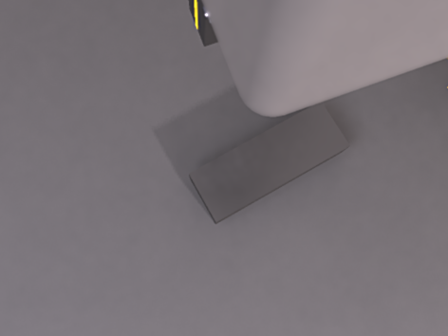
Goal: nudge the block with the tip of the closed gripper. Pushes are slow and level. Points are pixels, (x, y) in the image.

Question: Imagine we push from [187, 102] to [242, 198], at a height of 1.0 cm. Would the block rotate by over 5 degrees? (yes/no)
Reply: yes
